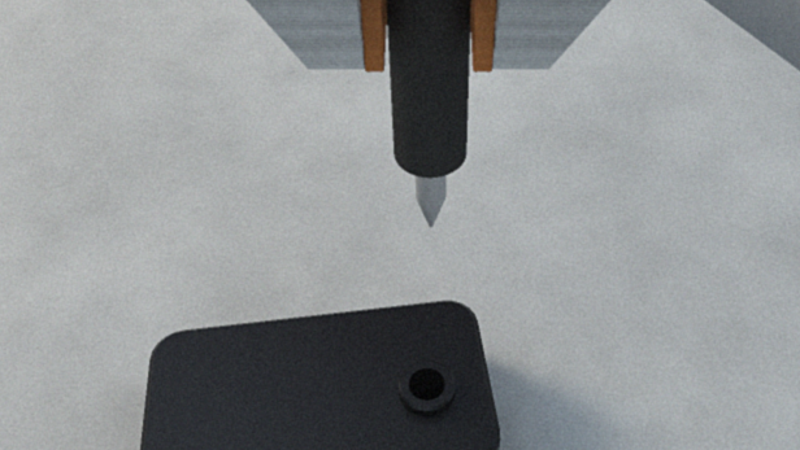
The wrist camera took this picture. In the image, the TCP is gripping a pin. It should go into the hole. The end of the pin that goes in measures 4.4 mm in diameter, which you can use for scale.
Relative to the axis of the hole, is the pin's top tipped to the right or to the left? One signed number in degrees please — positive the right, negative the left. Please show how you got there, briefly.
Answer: Tip at [431, 225]
30 mm back along its center line: [429, 71]
If it were straight, that would be at [429, 71]
The difference has a component of 0.4 px to the right
At about 7.87 px/mm, that's 0.4 / 7.87 = 0.1 mm
Its top leans asin(0.1 / 30) = 0° that way
=> 0

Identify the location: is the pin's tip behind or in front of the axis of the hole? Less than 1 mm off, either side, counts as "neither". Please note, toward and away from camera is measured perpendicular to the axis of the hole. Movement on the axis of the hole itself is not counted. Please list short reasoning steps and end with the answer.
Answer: Tip at [431, 225], hole at [426, 384]
Gap along the axis ≈ 44.3 mm
Pushed straight in, it lands at [433, 382]
Its miss has a component of 1.2 px away from the viewer
Scale that way ≈ 4.81 px/mm
Offset = 1.2 / 4.81 = 0.2 mm
=> neither
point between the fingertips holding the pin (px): [428, 25]
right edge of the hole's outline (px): [445, 383]
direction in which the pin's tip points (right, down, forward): [0.01, 0.72, 0.70]
